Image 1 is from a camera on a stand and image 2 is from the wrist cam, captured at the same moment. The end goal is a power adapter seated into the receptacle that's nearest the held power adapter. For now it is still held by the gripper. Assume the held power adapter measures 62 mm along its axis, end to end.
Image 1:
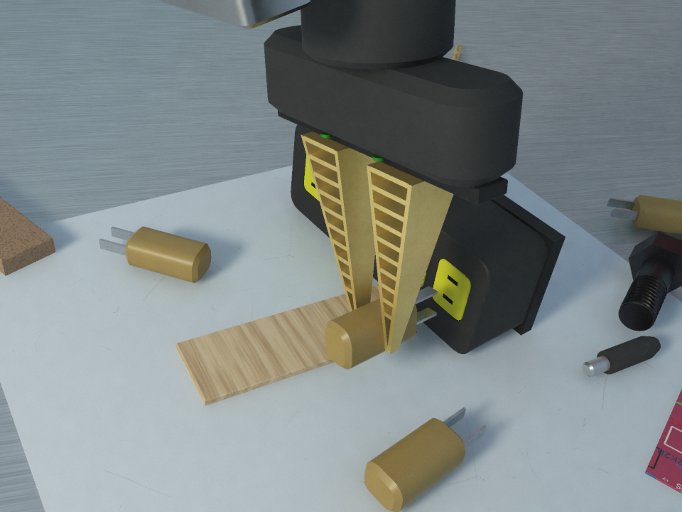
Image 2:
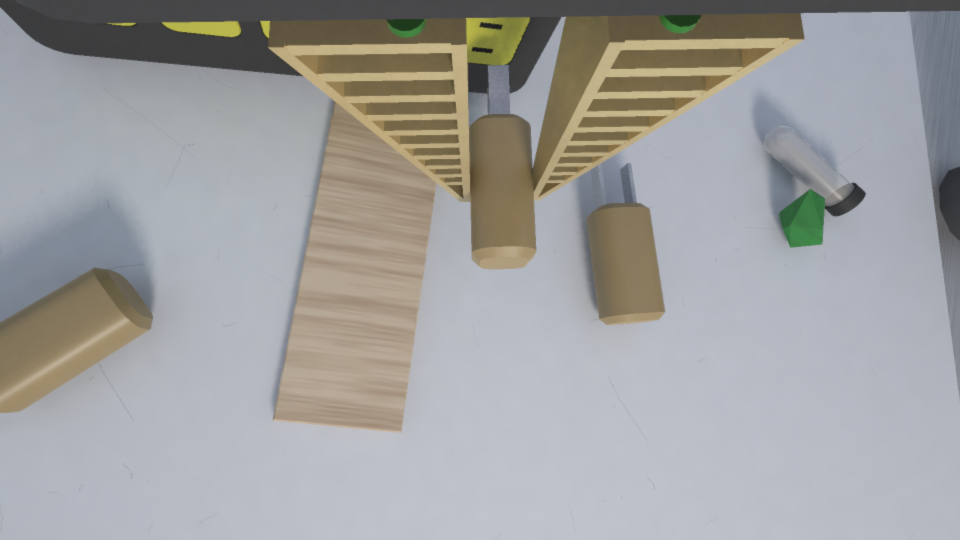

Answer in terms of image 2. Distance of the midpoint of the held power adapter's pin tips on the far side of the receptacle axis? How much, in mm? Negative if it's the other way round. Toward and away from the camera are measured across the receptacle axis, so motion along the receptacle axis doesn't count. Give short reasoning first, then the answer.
Image 2: tip at (497, 77), receptacle at (486, 38)
Image 1: tip at (433, 300), receptacle at (450, 289)
Let g be the gap along the axis, d the offset away from image 2's camera, and s the offset to the right in image 2
s ≈ 3.1 mm
In image 2 it looks 11.5 mm out along the axis: 0.81 g + 0.58 d - 0.01 s = 11.5
In image 1 it looks 1.2 mm across the axis (down is positive): 0.78 d + 0.63 s = 1.2
Solving: g = 14.9 mm, d = -1.0 mm
So: -1.0
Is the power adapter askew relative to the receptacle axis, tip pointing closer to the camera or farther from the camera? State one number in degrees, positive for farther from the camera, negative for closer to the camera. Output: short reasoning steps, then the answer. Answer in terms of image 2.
Tip at (497, 77)
50 mm back along its center line: (502, 225)
If it were straight, that would be at (502, 225)
The difference has a component of 0.0 px closer to the camera
At about 0.91 px/mm, that's 0.0 / 0.91 = 0.0 mm
Its rear end leans asin(0.0 / 50) = 0° that way
So: 0
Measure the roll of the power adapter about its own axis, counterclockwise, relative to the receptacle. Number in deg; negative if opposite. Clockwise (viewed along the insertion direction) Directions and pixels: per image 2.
+12
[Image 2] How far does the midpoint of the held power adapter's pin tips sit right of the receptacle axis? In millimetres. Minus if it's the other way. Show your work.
Tip at (497, 77), receptacle at (486, 38)
Gap along the axis ≈ 14.9 mm
Pushed straight in, it lands at (495, 36)
Its miss has a component of 9.5 px right
Scale that way ≈ 3.02 px/mm
Offset = 9.5 / 3.02 = 3.1 mm
So: +3.1
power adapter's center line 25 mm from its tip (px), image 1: (395, 318)
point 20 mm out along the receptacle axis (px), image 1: (421, 303)
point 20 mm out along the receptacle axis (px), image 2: (488, 93)
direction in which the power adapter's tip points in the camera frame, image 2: [-0.02, -0.98, 0.19]
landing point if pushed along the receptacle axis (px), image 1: (454, 290)
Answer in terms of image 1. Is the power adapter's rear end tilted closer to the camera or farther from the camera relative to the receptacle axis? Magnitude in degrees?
0°
